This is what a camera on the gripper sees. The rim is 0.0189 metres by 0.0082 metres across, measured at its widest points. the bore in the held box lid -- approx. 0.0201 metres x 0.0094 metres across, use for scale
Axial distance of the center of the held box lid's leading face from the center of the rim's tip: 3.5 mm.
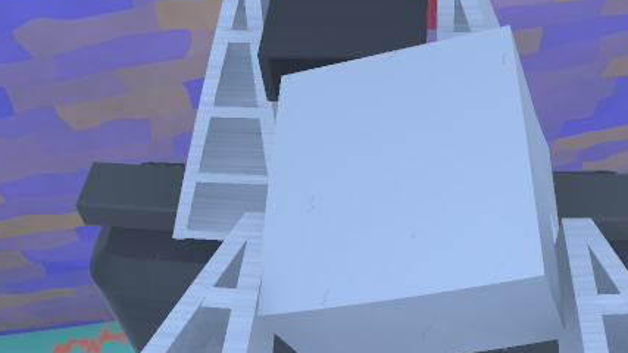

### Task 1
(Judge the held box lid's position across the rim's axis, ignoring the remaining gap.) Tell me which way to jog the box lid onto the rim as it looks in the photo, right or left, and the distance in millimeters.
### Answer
Left, 7.7 millimeters
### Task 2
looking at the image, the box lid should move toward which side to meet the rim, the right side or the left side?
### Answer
the left side
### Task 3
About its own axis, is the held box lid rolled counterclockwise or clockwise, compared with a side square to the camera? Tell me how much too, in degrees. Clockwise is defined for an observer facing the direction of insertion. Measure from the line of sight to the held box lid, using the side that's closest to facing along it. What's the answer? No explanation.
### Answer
Counterclockwise, 16°
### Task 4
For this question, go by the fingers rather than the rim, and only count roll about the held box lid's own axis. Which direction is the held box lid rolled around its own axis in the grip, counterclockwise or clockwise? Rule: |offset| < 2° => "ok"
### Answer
Counterclockwise
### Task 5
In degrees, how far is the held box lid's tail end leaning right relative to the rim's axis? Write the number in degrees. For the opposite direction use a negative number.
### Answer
3
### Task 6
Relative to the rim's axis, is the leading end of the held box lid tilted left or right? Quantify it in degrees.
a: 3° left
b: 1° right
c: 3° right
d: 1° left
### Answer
a
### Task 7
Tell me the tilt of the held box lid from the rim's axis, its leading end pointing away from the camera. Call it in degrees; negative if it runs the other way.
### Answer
1
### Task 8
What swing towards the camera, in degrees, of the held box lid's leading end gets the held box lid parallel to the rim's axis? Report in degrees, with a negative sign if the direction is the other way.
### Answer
1
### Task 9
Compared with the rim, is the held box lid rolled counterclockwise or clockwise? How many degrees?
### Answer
Counterclockwise, 17°
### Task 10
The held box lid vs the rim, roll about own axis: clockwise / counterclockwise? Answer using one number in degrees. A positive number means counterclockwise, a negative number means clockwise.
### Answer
17
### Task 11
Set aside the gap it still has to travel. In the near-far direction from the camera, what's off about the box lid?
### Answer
It's too near the camera.
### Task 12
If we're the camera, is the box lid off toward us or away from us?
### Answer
toward us
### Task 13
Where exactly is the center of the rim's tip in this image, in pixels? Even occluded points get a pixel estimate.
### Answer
[343, 81]
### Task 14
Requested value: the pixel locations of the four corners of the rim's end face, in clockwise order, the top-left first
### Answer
[257, 54], [426, 59], [424, 105], [267, 101]
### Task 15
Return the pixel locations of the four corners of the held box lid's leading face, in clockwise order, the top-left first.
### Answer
[281, 73], [509, 22], [534, 107], [329, 148]
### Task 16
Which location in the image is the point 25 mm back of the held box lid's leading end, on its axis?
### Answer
[416, 302]
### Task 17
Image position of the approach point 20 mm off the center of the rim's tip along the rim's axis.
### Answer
[325, 234]
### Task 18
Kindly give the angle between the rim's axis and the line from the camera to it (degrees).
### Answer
50°
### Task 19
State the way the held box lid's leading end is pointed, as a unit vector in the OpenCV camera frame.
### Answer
[-0.03, -0.72, 0.70]
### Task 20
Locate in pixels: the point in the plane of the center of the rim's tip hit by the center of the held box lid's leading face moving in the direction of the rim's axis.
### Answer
[412, 67]
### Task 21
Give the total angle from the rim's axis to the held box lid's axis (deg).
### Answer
3°
